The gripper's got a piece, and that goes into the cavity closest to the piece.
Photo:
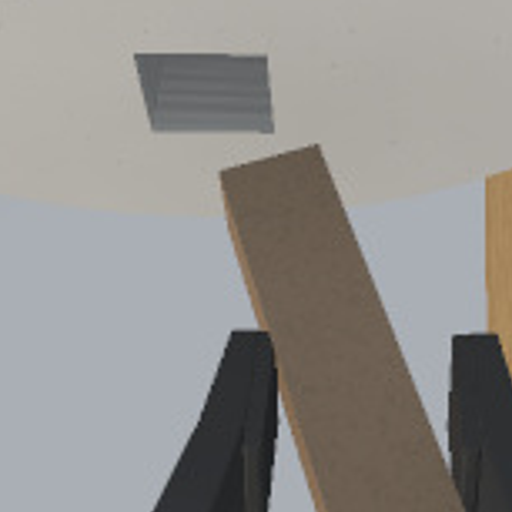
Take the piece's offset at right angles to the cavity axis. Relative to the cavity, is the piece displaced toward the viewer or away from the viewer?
Away from the viewer
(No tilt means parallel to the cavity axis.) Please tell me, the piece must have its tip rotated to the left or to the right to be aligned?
To the right.
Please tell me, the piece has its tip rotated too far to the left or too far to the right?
Too far to the left.
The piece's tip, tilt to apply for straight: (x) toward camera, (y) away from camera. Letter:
x
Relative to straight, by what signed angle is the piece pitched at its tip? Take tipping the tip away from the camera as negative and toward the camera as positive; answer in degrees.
-5°
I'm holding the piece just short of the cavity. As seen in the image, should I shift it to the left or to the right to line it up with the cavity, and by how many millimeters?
To the left, 12 mm
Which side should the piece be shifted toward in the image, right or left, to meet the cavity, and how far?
Left, 12 mm
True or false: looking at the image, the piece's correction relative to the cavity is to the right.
False
